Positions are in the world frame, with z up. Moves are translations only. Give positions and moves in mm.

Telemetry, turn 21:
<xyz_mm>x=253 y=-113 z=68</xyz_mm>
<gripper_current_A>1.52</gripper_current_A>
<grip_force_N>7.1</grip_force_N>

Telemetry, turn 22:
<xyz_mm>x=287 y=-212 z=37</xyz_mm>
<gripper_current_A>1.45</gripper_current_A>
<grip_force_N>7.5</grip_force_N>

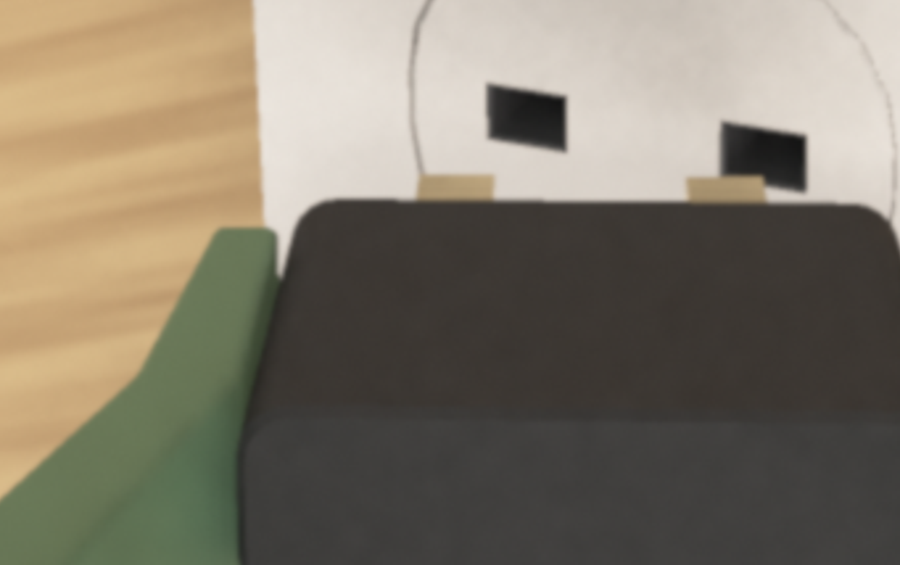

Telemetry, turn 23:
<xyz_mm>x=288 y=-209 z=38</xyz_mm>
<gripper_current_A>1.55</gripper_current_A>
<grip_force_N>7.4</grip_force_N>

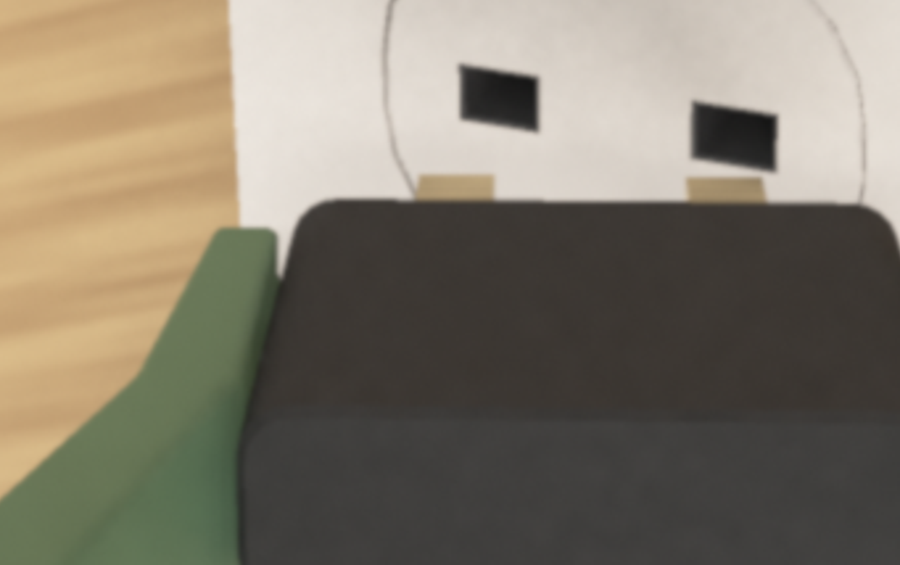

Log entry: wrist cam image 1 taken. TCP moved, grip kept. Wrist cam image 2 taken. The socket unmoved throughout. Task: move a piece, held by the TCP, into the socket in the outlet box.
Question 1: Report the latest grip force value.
7.4 N

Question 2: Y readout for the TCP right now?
-209

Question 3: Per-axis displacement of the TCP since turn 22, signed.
x=1 y=3 z=1
